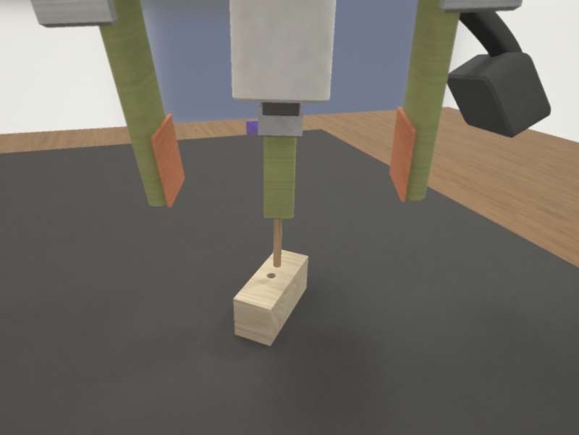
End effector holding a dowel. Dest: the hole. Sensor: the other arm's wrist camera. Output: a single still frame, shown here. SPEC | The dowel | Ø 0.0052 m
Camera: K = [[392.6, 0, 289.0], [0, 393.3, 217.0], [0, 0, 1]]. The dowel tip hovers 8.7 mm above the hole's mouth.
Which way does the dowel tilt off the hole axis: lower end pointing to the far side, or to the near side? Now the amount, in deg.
near side, 4°
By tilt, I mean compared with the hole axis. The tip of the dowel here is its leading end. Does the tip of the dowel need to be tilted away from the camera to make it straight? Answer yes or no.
yes
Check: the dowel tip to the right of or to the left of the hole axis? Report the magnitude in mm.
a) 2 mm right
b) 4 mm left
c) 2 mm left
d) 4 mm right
d
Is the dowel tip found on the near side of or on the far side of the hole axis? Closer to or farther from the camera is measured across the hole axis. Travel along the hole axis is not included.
near side
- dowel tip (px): (277, 266)
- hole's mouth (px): (271, 275)
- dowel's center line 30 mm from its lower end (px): (277, 223)
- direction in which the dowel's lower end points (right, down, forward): [-0.03, 0.92, 0.39]
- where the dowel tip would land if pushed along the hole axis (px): (276, 277)
